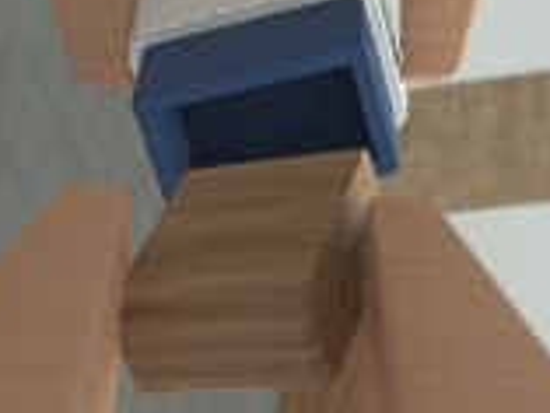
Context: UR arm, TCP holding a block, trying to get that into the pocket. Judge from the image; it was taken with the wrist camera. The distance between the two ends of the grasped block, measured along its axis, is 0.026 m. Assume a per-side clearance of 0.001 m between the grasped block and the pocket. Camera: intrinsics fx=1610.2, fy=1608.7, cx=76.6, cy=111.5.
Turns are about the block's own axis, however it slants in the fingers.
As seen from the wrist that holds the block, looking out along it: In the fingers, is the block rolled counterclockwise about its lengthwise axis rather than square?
Yes
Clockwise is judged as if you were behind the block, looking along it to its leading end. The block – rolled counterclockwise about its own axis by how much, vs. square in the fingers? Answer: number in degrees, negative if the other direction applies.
20
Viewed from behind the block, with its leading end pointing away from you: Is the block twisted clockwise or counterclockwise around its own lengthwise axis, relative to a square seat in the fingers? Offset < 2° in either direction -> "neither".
Counterclockwise
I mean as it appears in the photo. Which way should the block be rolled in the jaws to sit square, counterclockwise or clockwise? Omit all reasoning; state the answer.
Clockwise
